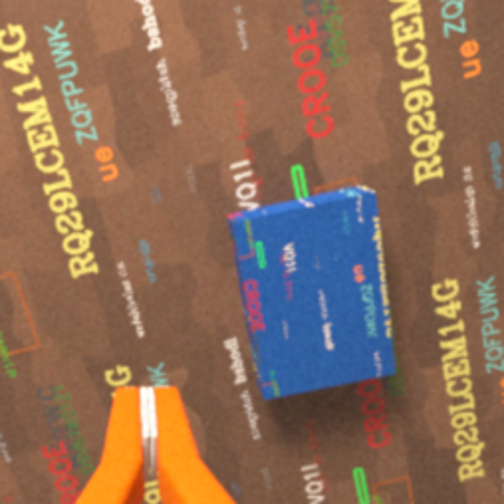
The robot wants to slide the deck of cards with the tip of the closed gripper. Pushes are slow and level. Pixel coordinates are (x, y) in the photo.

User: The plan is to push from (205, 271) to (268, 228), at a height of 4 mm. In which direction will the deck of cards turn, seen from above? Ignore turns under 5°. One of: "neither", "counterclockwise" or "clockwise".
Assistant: clockwise
